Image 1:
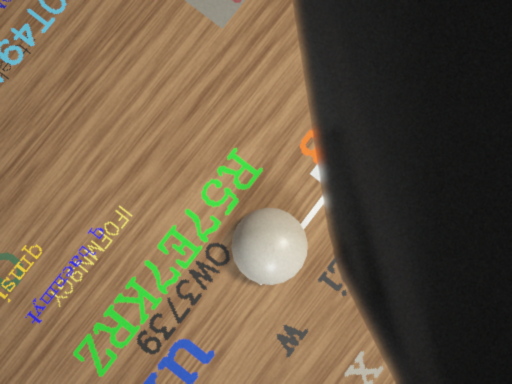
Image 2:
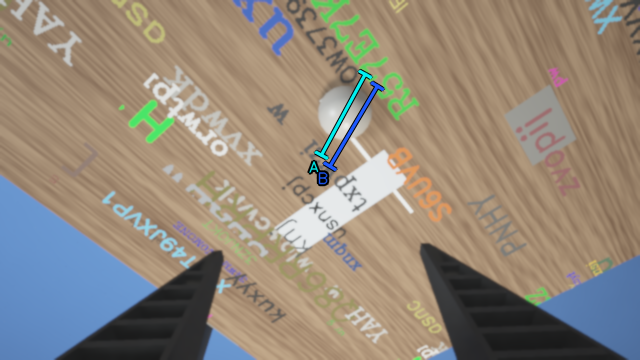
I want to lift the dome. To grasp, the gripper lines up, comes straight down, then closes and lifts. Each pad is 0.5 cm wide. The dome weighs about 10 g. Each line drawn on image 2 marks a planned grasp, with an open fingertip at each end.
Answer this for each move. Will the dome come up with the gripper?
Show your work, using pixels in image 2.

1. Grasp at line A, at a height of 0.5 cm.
Open fingertips: (321, 155) and (365, 74)
Way in: clear.
The fingers overlap it by 1.5 cm from their tips.
Width at the pads: 3.8 cm
Once gripped, the pads press on it about 15° from head-on.
Weight: about 10 g
Center of mass: (345, 115), 0.1 cm horizontally from the middle of where it's gripped
The pads can hold that.
Answer: Yes.
